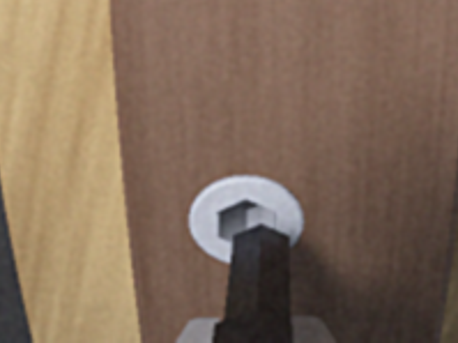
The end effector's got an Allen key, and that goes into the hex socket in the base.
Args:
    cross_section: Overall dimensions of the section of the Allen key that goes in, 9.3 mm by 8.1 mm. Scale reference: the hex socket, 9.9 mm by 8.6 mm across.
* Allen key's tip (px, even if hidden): (261, 245)
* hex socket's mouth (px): (246, 224)
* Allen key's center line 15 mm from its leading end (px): (258, 311)
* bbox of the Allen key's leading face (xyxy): [237, 225, 285, 264]
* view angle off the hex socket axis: 36 deg
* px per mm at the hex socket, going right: 6.8
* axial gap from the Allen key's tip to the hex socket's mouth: 2.7 mm
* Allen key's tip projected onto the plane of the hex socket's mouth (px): (261, 235)
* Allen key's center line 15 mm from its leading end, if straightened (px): (263, 311)
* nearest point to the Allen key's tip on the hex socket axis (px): (246, 235)
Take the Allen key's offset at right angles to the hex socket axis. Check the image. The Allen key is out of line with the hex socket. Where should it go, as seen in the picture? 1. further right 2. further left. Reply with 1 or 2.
2
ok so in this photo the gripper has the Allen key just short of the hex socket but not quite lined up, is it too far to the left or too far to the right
too far to the right
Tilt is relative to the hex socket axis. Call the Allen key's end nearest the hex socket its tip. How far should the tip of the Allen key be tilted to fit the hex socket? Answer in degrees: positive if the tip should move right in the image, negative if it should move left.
-3°
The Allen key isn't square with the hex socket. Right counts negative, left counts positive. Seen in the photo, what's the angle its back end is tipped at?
3°
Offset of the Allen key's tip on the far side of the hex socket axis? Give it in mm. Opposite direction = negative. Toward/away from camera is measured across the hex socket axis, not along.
2.0
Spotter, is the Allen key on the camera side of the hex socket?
No
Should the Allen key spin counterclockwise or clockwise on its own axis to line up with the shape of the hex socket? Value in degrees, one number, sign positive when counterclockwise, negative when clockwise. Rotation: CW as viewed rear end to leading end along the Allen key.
0
